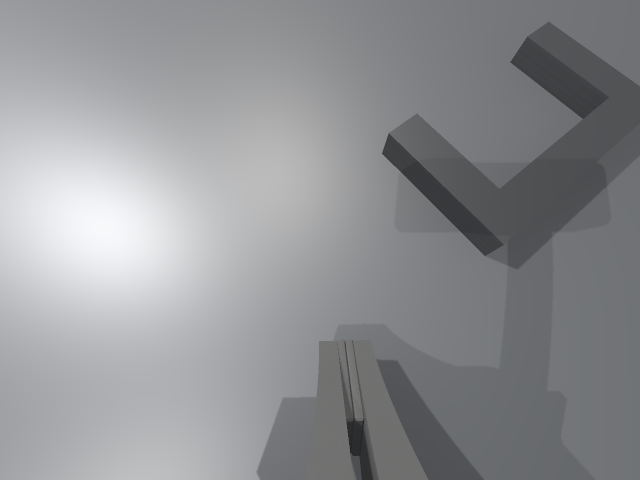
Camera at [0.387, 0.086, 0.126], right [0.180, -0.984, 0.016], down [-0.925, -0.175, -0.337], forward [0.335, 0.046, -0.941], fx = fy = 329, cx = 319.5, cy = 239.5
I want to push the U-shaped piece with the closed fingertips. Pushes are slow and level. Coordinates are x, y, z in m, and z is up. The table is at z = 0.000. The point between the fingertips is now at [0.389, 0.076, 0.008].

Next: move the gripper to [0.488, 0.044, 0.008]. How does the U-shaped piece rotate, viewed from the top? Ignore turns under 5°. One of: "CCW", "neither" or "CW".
CW
